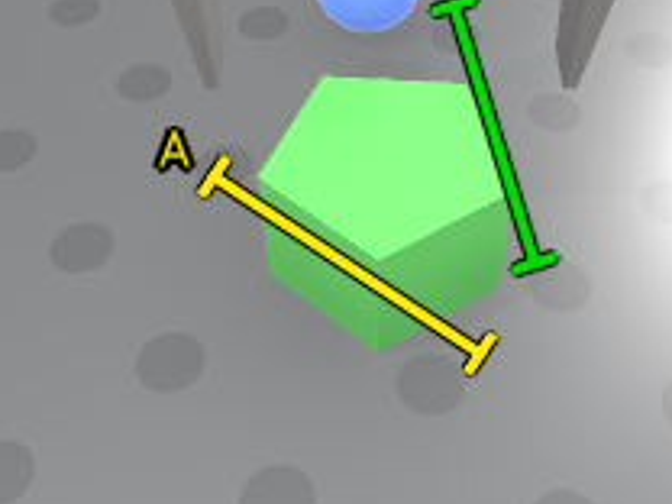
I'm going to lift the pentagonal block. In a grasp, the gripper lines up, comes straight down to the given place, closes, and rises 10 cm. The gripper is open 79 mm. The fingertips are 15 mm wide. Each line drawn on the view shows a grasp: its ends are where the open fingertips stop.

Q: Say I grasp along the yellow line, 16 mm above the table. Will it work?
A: Yes.
